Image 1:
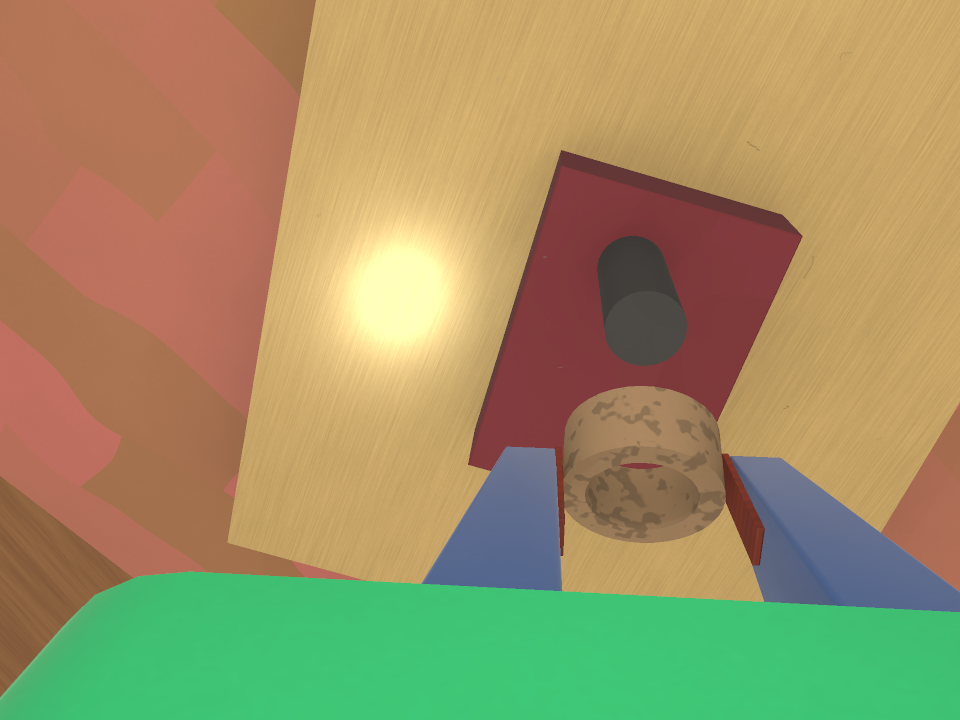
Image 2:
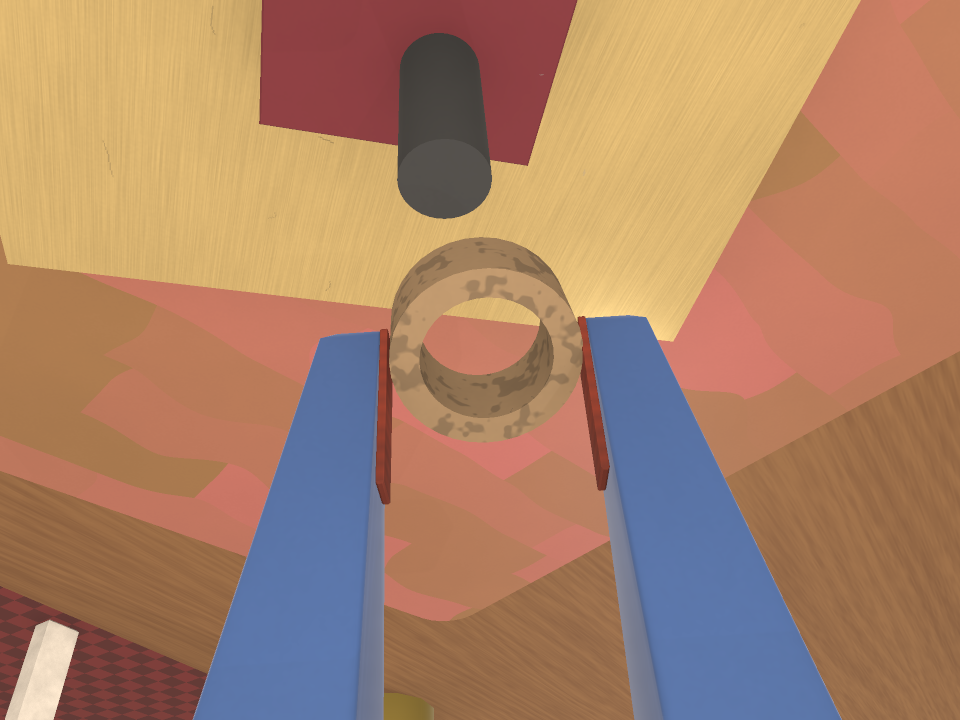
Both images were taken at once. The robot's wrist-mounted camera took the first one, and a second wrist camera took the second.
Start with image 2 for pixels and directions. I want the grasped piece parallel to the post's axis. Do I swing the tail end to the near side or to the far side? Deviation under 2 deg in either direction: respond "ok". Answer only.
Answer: Far side
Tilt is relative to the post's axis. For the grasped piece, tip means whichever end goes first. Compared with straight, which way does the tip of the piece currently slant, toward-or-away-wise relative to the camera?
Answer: Away from the camera
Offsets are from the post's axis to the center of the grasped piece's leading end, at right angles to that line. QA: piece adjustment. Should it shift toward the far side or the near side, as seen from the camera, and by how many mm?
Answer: Far side, 2.6 mm
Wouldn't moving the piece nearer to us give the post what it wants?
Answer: No
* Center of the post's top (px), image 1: [645, 329]
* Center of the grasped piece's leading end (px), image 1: [640, 436]
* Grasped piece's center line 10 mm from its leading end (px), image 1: [641, 496]
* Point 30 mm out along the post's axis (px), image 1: [665, 412]
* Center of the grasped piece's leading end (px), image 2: [479, 321]
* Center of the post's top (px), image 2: [444, 180]
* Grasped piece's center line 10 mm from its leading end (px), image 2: [486, 358]
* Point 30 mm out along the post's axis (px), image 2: [451, 322]
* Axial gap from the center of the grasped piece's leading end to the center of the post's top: 32.7 mm
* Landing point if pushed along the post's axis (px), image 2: [467, 164]
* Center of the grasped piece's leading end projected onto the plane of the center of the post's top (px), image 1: [624, 341]
